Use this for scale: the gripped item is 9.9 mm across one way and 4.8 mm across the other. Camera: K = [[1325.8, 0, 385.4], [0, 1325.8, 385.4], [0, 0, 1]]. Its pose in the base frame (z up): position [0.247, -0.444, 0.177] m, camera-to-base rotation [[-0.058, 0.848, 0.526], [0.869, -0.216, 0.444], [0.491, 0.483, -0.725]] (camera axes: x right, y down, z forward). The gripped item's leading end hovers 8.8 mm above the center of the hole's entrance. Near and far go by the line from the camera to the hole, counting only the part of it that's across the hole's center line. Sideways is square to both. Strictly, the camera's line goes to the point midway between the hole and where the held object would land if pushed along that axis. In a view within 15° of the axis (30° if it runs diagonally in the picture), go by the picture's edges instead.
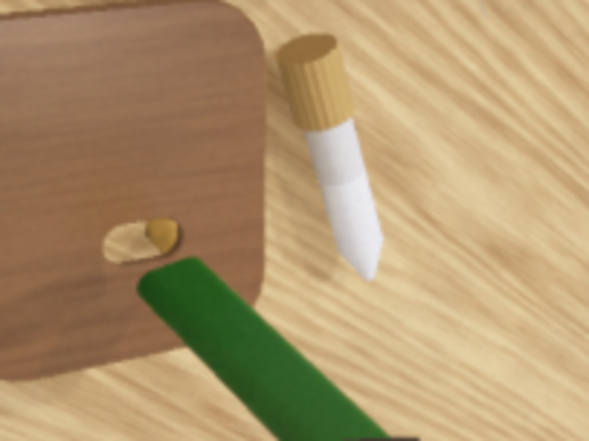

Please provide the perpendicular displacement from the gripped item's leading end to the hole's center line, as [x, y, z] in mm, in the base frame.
[-1.3, -0.4, 0.0]
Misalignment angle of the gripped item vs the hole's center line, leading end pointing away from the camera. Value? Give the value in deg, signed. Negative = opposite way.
-3
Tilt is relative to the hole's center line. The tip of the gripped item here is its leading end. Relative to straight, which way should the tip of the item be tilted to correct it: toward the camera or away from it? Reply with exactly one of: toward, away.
away
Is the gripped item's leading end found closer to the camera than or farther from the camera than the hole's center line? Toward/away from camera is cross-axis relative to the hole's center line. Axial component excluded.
farther
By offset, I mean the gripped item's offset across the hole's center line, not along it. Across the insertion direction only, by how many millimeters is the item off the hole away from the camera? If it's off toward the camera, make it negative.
+1 mm
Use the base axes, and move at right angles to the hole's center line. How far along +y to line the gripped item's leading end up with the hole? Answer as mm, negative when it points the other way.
0
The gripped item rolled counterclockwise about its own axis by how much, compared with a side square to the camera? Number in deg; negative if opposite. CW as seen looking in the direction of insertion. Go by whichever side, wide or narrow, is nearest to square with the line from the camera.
-30
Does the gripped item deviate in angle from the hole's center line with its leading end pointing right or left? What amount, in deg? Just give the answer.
3 degrees left
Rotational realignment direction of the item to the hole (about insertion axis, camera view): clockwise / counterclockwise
clockwise
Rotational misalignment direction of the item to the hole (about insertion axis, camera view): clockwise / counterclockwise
counterclockwise
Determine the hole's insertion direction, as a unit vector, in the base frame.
[0.00, 0.00, -1.00]
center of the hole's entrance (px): [143, 243]
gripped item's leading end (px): [170, 278]
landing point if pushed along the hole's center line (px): [146, 251]
